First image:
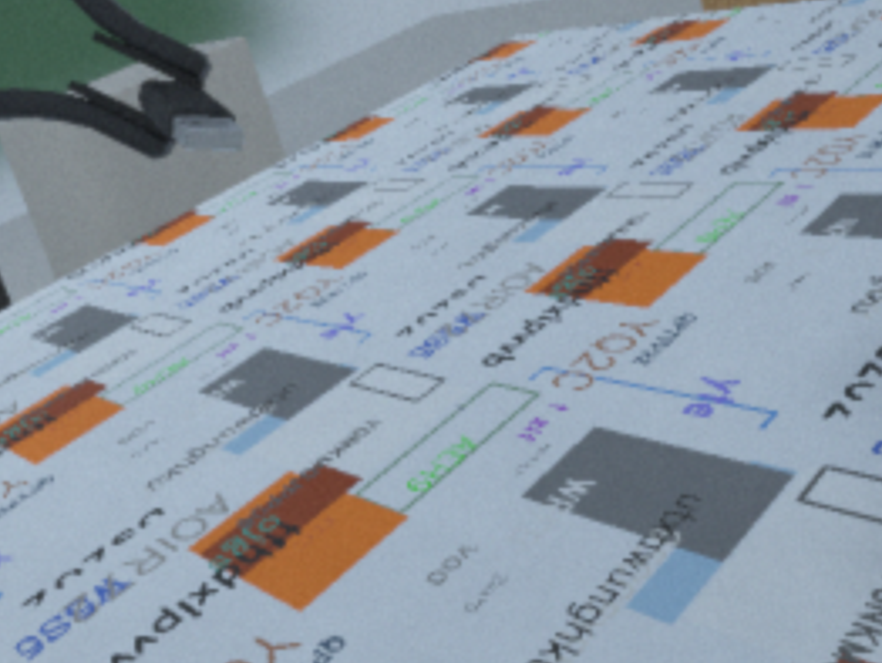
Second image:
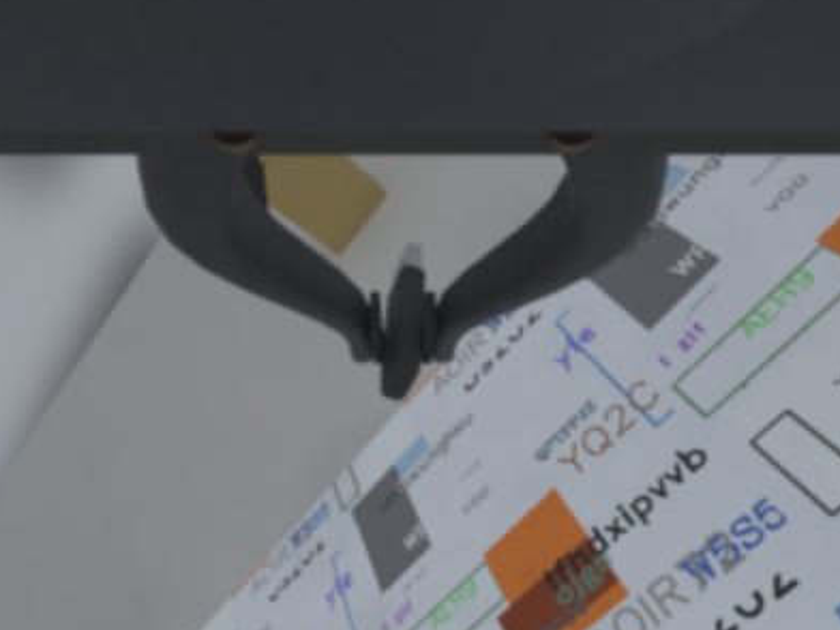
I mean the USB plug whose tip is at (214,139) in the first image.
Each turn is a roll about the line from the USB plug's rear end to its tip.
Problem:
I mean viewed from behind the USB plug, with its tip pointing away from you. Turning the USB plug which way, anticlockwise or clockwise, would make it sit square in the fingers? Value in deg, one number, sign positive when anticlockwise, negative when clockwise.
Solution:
21

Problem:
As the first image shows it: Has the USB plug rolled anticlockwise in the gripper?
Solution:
yes

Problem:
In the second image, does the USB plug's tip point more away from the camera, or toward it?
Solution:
away

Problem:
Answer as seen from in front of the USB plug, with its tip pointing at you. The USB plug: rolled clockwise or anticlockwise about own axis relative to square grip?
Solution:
anticlockwise
